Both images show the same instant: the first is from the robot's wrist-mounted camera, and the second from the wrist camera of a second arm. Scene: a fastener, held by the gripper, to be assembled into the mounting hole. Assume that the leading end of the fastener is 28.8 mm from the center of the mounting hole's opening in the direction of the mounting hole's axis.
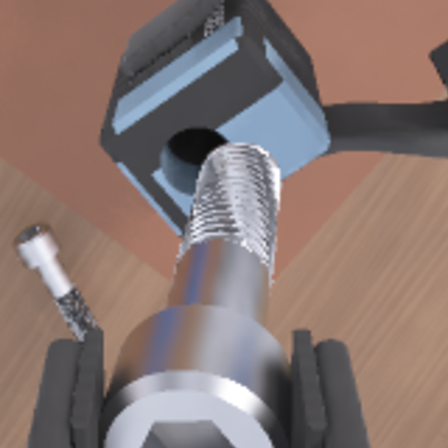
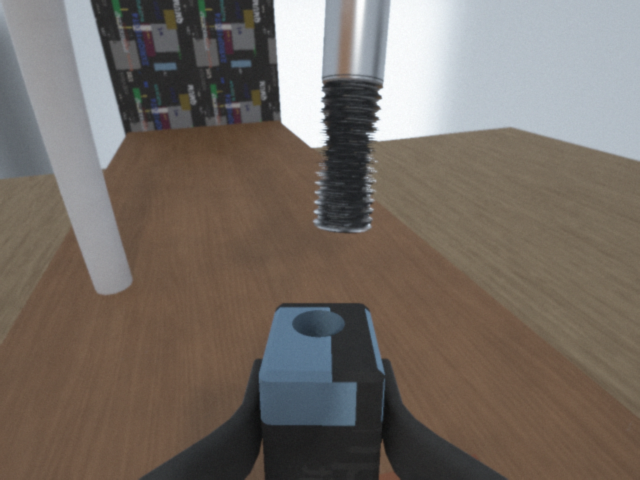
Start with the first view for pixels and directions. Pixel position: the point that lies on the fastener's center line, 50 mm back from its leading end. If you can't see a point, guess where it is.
[199, 405]
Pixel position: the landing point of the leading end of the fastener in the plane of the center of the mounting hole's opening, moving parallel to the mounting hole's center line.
[238, 101]
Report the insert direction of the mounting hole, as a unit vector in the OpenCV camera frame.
[0.03, -0.33, 0.94]
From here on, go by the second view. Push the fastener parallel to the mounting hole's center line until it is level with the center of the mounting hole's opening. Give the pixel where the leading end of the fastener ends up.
[340, 351]
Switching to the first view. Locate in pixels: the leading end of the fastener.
[240, 177]
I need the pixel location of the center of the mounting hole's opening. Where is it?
[198, 162]
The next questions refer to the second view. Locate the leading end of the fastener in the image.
[342, 227]
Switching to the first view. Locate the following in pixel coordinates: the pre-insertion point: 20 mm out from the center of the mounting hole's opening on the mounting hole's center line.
[195, 218]
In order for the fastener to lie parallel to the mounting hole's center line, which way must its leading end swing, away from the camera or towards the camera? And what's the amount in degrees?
0°
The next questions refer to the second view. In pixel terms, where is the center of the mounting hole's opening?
[318, 322]
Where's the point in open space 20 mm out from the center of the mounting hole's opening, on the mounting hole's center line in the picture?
[318, 248]
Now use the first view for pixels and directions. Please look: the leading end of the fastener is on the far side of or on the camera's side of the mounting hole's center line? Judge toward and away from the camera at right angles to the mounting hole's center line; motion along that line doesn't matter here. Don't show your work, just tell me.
Camera's side
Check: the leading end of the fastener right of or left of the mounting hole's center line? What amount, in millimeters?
Right, 7 mm
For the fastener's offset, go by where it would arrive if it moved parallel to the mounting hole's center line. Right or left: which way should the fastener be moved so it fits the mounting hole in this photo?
left
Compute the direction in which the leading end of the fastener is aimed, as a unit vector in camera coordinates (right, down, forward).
[0.12, -0.33, 0.93]
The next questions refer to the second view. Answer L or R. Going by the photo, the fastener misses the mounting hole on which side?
R
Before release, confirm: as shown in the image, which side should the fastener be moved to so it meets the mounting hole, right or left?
Left
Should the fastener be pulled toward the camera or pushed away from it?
pushed
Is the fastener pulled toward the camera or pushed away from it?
pulled
